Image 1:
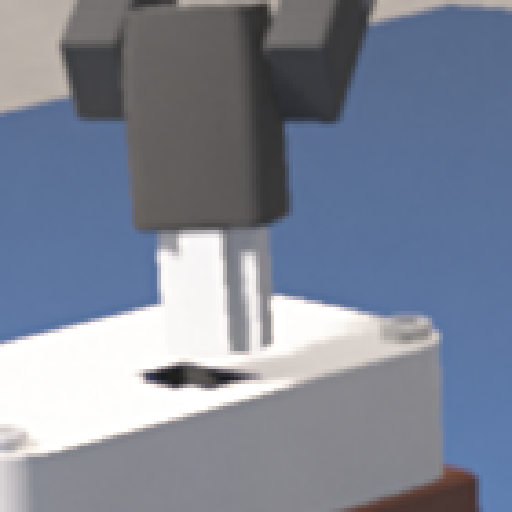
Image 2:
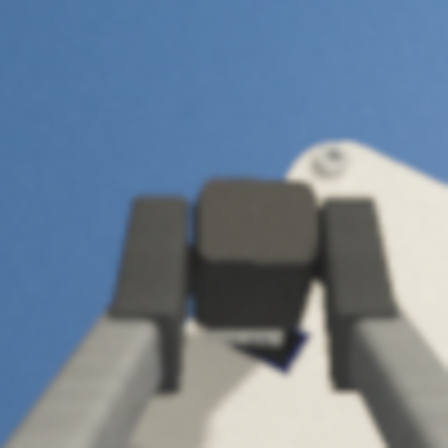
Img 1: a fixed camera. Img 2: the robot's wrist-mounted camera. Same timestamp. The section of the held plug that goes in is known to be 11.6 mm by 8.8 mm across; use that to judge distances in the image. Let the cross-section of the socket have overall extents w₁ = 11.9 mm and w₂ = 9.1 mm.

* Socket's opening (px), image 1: (196, 375)
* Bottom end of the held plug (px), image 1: (221, 351)
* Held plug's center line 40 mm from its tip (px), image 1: (198, 13)
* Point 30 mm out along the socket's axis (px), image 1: (187, 127)
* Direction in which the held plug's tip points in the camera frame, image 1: [0.07, 1.00, 0.02]
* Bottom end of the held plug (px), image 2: (243, 324)
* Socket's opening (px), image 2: (263, 336)
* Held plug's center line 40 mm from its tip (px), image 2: (258, 221)
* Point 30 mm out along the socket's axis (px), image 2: (264, 248)
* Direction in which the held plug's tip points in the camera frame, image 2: [-0.08, 0.41, 0.91]
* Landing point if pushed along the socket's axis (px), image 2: (243, 332)
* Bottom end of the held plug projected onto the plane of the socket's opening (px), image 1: (222, 378)
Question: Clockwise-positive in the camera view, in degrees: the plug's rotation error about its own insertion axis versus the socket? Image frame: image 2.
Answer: -30°
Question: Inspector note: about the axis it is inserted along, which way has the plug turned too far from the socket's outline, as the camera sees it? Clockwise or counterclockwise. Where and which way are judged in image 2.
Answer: counterclockwise
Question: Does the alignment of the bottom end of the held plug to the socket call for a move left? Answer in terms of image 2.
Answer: No
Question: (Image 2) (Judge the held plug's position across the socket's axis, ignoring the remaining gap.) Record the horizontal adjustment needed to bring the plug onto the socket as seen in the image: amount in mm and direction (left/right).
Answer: 3 mm right
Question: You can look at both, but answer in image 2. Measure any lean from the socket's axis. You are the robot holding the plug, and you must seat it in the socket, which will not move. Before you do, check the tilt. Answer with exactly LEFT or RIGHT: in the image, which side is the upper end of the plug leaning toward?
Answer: RIGHT
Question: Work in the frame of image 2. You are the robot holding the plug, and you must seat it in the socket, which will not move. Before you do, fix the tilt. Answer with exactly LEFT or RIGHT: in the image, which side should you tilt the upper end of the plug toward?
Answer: LEFT
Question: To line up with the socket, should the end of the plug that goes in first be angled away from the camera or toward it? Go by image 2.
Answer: toward
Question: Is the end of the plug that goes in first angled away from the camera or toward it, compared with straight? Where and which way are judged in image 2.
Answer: away
